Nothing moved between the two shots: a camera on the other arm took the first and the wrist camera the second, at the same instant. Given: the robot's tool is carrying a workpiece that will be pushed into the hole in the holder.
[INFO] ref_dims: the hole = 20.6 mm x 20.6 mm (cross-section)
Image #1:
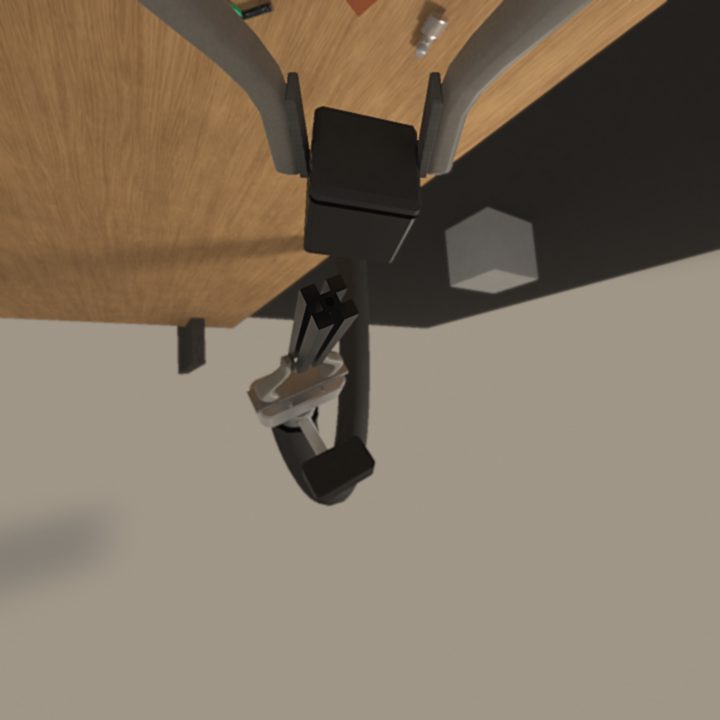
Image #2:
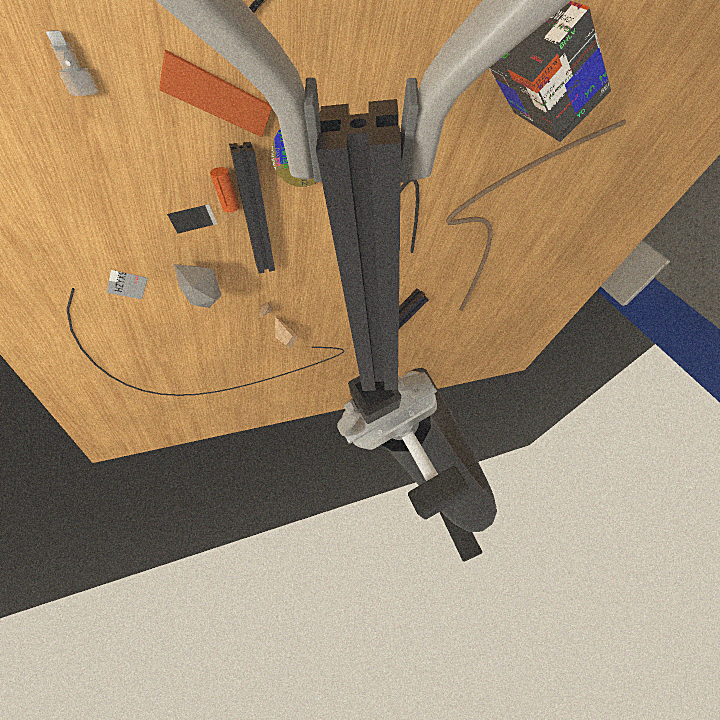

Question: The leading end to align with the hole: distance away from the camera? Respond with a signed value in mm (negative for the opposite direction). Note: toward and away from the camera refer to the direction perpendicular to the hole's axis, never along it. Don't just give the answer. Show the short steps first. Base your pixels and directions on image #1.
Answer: Image #1: leading end at (329, 301), hole at (349, 219)
Image #2: leading end at (379, 374), hole at (374, 389)
Let g be the gap along the axis, d the offset away from image #1's camera, and s the offset to the right in image #1
s ≈ 1.7 mm
In image #1 it looks 34.5 mm out along the axis: 0.65 g - 0.76 d + 0.01 s = 34.5
In image #2 it looks 8.7 mm out along the axis: 0.31 g + 0.7 d - 0.64 s = 8.7
Solving: g = 45.7 mm, d = -6.3 mm
Answer: 6.3
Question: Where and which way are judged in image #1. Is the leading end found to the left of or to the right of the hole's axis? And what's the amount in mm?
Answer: right, 1.7 mm
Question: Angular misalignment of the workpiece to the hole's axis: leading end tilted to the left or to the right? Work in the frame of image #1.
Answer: right
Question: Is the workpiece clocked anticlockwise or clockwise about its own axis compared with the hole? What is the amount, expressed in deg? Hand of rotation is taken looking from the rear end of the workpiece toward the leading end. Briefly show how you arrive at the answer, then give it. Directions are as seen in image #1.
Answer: Across its leading end, its midline runs from (320, 281) to (339, 321)
Matched to the hole, that would run from (330, 280) to (328, 323)
So it's rolled about 28° clockwise
Answer: clockwise, 28°
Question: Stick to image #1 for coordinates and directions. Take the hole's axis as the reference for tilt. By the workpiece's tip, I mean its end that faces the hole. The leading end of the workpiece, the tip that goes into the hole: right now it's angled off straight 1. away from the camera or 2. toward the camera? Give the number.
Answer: 2
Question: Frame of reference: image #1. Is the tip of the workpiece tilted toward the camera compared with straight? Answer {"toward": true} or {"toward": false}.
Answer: {"toward": true}
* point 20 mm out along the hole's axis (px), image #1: (339, 255)
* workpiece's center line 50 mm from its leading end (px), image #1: (316, 330)
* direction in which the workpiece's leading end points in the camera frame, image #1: [0.23, -0.18, -0.96]
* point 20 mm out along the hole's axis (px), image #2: (374, 380)
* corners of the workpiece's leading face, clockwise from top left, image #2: (362, 360), (396, 359), (397, 389), (362, 390)
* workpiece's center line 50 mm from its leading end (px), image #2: (375, 324)
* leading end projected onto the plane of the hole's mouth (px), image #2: (379, 397)
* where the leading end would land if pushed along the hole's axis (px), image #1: (350, 237)
